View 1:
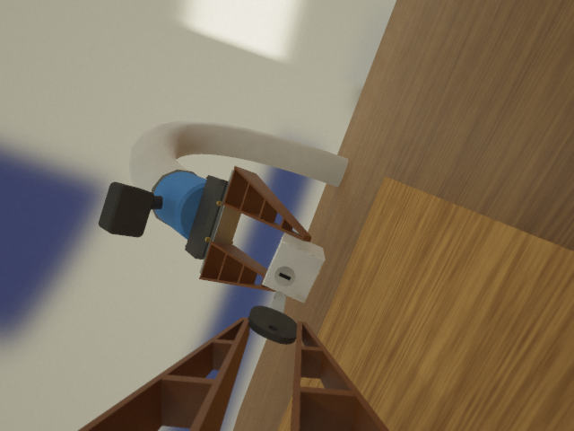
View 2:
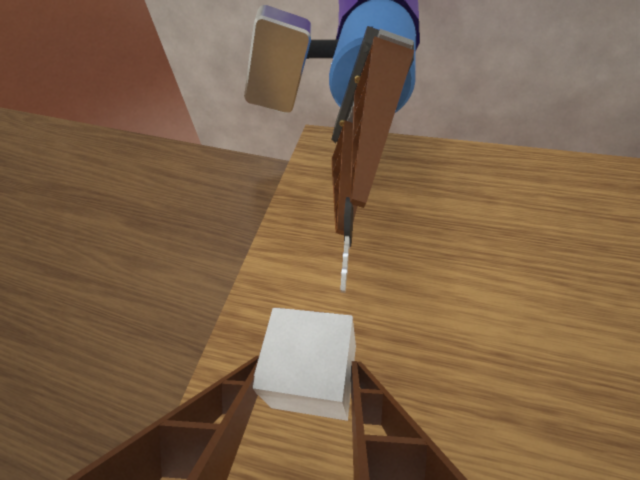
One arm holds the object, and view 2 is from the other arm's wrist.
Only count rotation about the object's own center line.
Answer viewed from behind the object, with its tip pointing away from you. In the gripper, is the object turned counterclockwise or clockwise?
clockwise

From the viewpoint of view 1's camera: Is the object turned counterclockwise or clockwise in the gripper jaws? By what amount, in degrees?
20 deg clockwise
